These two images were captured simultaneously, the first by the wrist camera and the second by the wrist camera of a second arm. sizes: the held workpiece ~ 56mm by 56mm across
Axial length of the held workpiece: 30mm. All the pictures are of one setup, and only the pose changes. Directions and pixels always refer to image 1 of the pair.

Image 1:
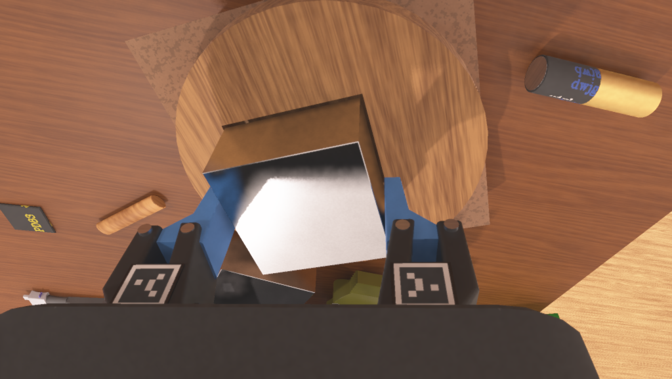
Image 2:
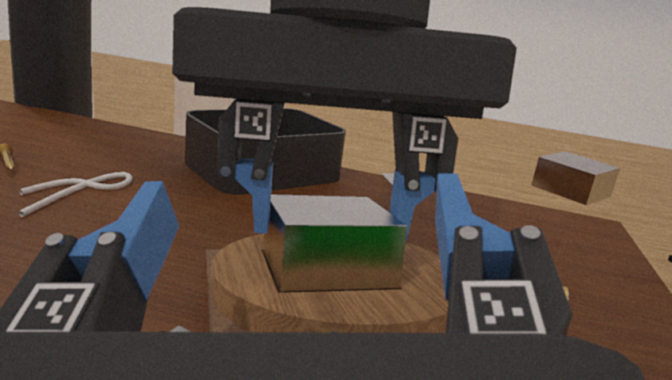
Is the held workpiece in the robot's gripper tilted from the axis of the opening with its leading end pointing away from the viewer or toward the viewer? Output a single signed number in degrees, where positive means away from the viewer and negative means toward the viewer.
0

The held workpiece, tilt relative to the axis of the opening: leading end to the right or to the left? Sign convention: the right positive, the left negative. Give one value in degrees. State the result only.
0

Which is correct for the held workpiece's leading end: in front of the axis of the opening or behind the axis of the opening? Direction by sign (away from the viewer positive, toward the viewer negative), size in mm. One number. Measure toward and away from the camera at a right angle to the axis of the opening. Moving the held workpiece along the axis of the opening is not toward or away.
0.0
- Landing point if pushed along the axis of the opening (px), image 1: (312, 169)

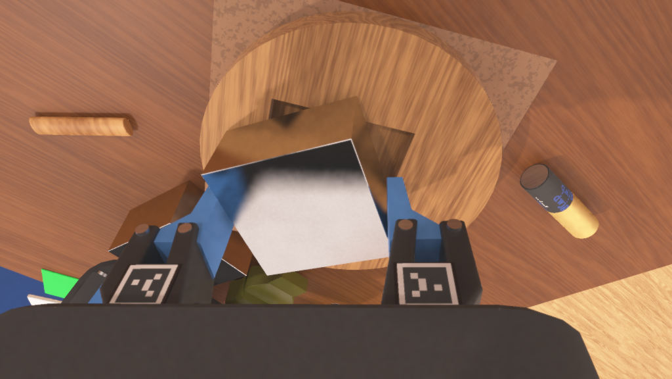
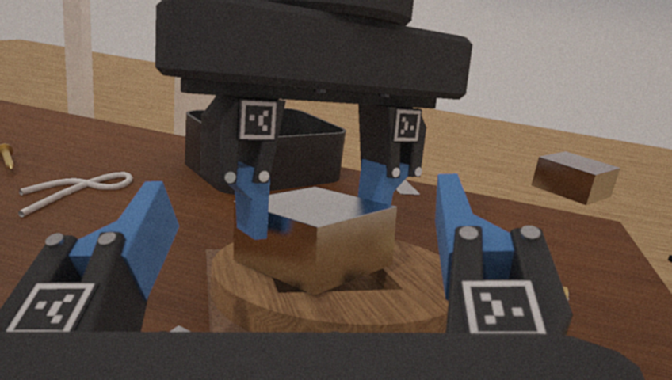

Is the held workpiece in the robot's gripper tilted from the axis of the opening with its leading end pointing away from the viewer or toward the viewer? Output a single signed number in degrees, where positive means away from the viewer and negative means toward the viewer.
0

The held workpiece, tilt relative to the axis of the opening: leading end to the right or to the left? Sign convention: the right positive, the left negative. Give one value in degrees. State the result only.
2

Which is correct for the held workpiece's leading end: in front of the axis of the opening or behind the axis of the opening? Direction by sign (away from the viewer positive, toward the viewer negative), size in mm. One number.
-2.3
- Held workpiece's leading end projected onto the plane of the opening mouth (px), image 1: (314, 166)
